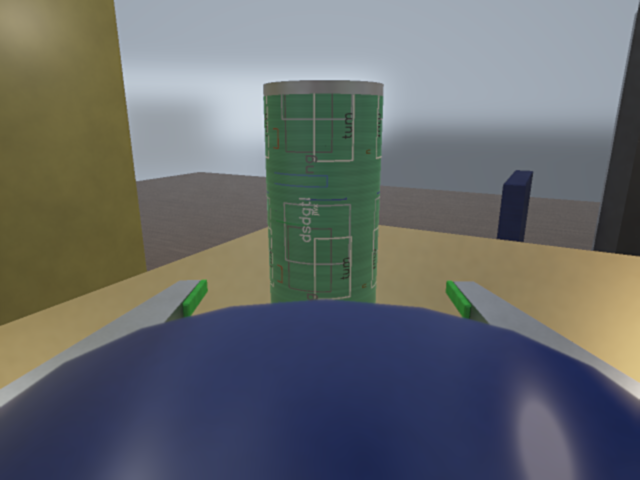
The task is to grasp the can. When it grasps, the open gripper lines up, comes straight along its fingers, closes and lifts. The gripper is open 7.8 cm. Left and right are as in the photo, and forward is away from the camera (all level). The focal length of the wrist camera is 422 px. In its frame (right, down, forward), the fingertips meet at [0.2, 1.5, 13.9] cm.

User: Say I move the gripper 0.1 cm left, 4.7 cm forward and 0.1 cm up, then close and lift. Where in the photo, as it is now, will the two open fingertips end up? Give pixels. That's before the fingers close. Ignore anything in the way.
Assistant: [232, 241] and [411, 242]

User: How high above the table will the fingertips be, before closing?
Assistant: 6.8 cm

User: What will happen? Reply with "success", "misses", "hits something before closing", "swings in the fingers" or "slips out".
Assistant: slips out

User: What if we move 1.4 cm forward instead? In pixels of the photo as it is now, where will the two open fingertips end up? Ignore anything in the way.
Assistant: [218, 270] and [434, 270]

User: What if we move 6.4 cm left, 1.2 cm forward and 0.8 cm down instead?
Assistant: [40, 293] and [255, 294]

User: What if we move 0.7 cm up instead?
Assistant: [206, 266] and [447, 267]

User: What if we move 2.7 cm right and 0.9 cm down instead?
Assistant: [289, 309] and [524, 310]

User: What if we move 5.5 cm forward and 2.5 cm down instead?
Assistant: [241, 290] and [407, 290]

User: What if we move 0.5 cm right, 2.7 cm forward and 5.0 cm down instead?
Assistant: [244, 371] and [429, 373]

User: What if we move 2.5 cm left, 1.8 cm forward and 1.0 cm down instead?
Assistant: [156, 291] and [363, 292]
